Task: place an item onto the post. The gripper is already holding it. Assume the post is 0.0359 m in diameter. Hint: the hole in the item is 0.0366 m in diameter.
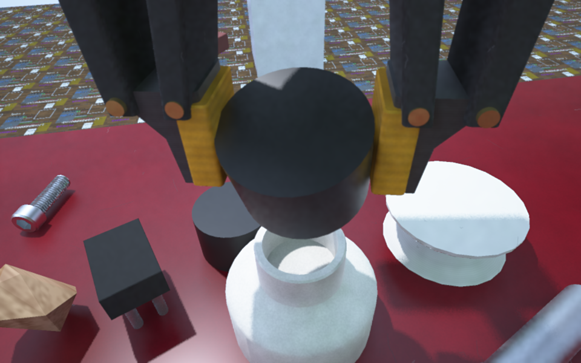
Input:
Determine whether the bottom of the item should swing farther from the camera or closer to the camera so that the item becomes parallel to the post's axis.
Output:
closer
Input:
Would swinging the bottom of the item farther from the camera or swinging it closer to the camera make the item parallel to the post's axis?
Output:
closer
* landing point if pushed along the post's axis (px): (304, 243)
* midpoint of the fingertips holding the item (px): (299, 164)
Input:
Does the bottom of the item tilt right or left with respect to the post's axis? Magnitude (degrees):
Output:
right, 6 deg
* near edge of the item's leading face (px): (308, 239)
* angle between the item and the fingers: 21 deg
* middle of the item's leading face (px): (304, 178)
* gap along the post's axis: 32.7 mm
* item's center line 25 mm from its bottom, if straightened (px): (303, 110)
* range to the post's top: 14.0 cm
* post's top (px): (300, 241)
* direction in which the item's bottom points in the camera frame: [0.13, 0.50, 0.86]
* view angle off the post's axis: 40 deg
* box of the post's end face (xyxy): [255, 210, 345, 280]
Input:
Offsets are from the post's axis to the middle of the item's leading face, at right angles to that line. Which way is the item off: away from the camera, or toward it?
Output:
toward
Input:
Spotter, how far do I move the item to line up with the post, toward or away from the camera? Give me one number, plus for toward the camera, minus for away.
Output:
-0.9 mm
